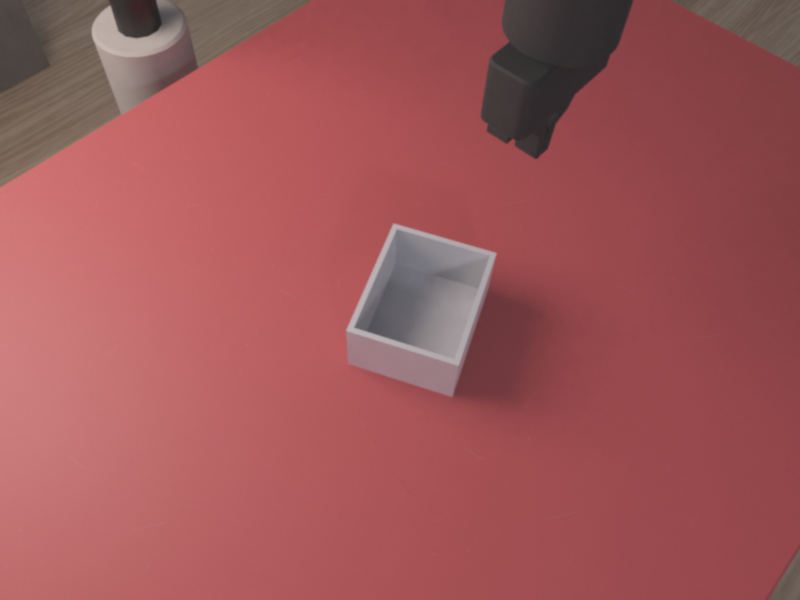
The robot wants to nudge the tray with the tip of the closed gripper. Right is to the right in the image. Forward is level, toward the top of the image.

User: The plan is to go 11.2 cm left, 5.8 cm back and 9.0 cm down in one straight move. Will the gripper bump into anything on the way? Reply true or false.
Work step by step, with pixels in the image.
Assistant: Path of the gripper's tip: (531, 146) to (365, 287)
Height above the table: 12.2 cm to 3.2 cm
After 12.8 cm, a finger hits the tray at (384, 256).
Answer: true
